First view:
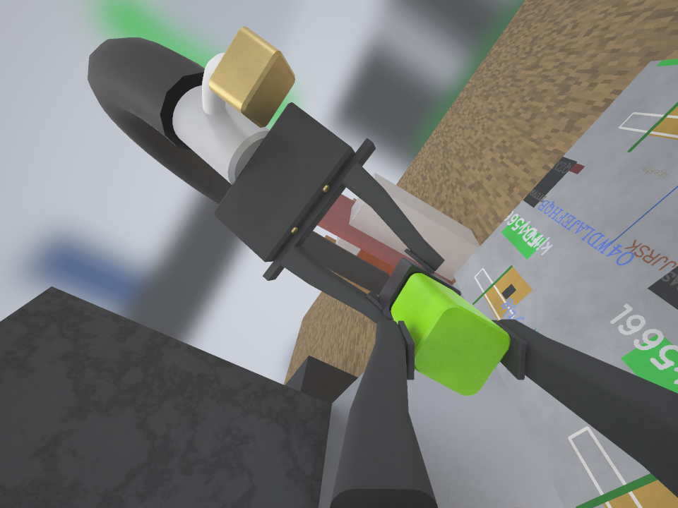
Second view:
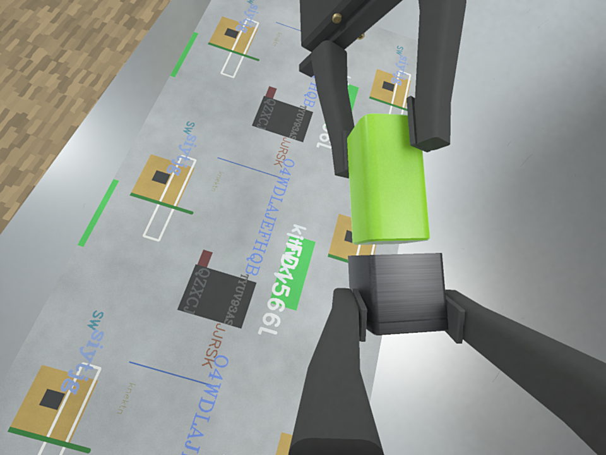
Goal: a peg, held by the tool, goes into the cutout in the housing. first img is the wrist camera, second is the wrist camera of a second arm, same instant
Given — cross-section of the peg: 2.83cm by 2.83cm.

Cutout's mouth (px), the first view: (421, 303)
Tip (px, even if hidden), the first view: (423, 304)
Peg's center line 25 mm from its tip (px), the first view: (436, 321)
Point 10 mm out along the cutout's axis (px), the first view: (426, 308)
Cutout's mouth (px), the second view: (390, 254)
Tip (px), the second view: (388, 242)
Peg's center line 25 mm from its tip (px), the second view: (385, 189)
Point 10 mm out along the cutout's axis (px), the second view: (388, 232)
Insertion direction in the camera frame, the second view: [0.03, 0.99, -0.11]
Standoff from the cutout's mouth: 5 mm
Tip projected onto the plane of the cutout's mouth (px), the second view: (389, 254)
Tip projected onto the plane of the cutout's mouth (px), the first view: (421, 301)

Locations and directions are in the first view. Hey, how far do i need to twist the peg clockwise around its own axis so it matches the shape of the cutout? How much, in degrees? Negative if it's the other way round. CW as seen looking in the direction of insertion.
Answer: 0

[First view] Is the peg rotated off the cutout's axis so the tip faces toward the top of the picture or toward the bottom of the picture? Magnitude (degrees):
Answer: 0°

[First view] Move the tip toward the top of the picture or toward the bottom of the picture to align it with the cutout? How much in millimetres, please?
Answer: 1 mm down

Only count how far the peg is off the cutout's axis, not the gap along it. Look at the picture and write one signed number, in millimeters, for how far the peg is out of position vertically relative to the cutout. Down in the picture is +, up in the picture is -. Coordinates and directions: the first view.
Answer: -1 mm

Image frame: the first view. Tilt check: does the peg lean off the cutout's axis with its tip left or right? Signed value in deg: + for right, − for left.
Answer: -1

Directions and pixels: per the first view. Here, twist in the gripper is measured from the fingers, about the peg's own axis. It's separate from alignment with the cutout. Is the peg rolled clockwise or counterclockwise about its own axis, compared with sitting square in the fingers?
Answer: Clockwise
